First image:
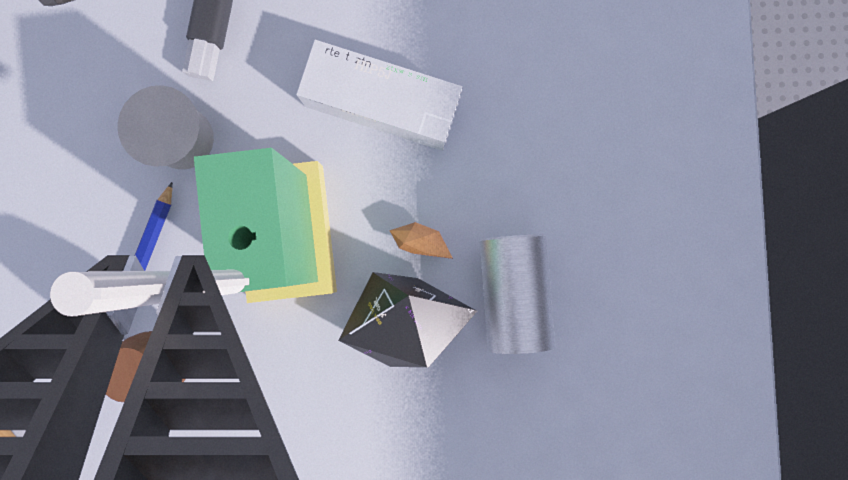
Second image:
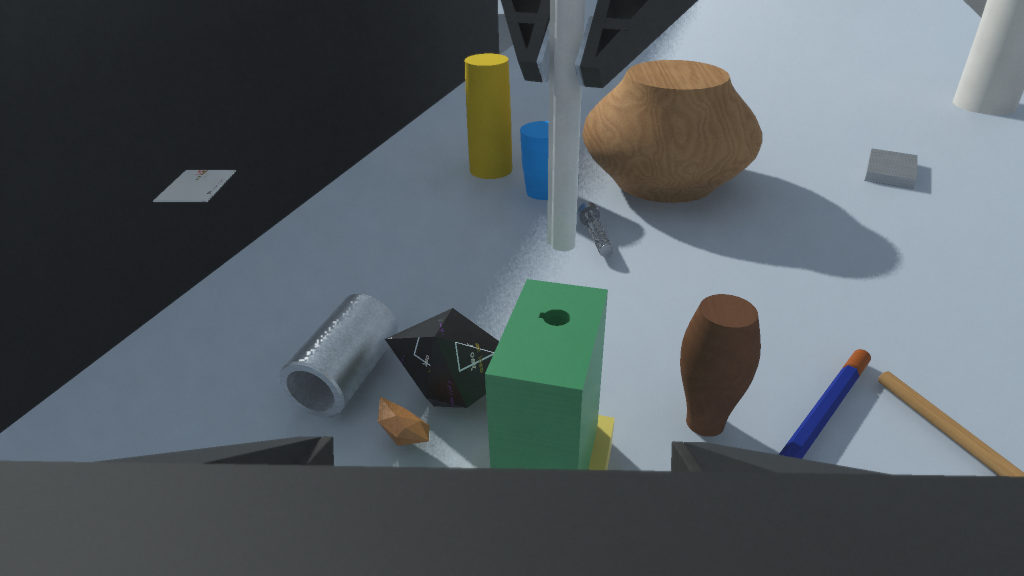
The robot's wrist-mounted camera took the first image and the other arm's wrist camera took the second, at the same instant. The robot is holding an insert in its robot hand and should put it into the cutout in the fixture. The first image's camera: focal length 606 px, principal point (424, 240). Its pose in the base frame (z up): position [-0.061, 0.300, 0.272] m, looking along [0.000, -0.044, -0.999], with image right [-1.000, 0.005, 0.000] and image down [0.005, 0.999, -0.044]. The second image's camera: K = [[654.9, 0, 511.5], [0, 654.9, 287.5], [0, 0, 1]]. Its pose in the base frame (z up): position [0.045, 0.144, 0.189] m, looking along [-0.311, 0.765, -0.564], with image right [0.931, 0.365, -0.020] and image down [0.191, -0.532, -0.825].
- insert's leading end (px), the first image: (233, 281)
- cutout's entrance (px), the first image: (240, 237)
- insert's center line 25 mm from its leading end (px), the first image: (203, 283)
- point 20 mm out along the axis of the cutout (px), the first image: (220, 234)
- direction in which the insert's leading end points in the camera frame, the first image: [0.00, 0.04, 1.00]
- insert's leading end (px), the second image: (563, 245)
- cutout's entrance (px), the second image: (556, 317)
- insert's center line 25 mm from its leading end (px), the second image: (565, 166)
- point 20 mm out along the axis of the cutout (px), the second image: (558, 259)
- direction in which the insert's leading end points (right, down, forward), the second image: [0.02, 0.83, 0.56]
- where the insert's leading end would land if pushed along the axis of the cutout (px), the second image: (562, 290)
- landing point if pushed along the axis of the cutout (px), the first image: (248, 280)
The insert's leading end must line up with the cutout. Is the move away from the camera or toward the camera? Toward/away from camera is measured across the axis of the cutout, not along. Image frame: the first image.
away
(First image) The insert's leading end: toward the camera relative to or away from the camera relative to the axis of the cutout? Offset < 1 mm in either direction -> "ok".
toward
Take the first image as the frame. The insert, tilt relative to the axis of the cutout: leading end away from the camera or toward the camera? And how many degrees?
0°
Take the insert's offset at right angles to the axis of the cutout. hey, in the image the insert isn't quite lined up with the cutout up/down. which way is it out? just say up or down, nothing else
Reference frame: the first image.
down
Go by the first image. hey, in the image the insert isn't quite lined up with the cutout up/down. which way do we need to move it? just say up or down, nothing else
up
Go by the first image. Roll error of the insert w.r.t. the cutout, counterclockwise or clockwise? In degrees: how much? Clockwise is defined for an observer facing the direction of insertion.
clockwise, 7°
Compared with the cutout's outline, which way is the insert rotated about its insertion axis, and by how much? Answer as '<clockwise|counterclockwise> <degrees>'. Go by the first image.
clockwise 7
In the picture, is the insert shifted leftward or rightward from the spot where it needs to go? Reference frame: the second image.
It's shifted rightward.
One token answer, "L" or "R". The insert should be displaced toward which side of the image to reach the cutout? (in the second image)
L
